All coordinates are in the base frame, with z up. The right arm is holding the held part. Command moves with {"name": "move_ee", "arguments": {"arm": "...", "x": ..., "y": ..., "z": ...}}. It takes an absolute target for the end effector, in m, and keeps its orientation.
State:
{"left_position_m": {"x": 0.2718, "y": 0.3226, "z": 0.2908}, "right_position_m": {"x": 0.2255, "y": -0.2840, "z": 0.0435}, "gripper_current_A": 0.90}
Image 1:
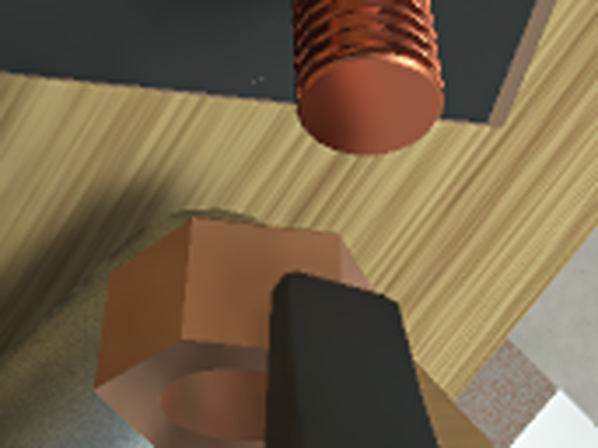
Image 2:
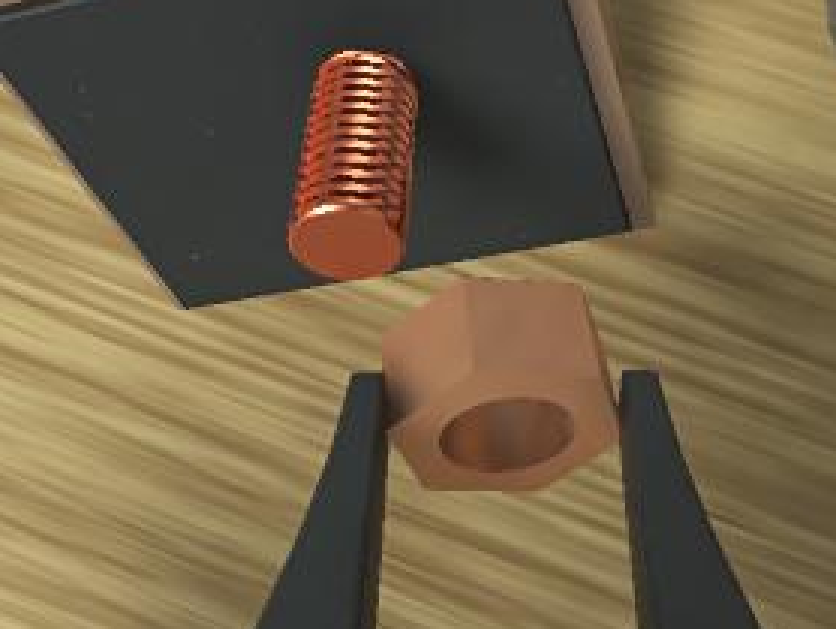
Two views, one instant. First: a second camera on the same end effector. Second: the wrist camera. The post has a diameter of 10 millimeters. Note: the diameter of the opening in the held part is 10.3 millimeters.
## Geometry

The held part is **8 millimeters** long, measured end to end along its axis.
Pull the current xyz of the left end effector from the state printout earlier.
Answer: {"x": 0.2718, "y": 0.3226, "z": 0.2908}
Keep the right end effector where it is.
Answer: {"name": "move_ee", "arguments": {"arm": "right", "x": 0.2255, "y": -0.2840, "z": 0.0435}}
